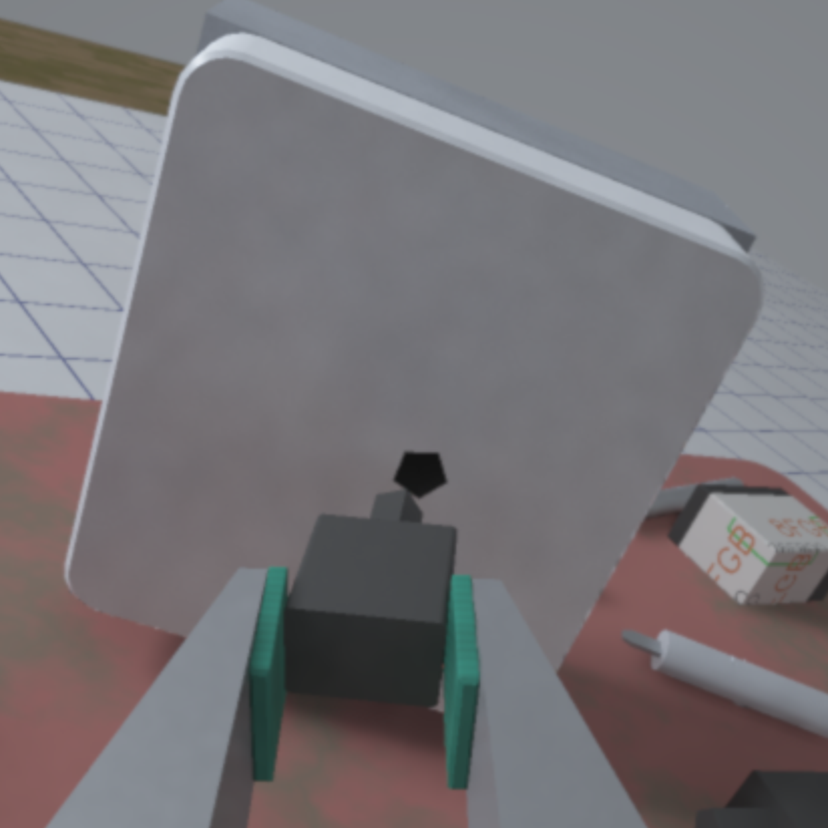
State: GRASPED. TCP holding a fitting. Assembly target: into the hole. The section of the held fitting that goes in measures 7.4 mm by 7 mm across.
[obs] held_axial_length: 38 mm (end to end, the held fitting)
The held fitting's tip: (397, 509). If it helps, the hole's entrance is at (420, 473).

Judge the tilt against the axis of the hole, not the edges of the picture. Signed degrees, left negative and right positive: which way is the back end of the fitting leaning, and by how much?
-6°
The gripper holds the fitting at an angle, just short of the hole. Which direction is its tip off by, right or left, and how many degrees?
Right, 6 degrees
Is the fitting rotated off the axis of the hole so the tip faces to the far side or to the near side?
Far side
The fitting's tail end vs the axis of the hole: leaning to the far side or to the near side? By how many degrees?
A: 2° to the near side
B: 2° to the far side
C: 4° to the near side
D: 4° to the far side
A
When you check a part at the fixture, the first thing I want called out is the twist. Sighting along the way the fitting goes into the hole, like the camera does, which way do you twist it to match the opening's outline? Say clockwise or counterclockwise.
clockwise
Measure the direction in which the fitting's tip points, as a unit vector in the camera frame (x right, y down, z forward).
[0.10, -0.54, 0.84]
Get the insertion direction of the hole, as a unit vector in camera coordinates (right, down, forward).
[0.00, -0.56, 0.83]
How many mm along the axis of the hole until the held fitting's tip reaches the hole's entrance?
11.8 mm
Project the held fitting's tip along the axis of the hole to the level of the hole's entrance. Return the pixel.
(397, 472)
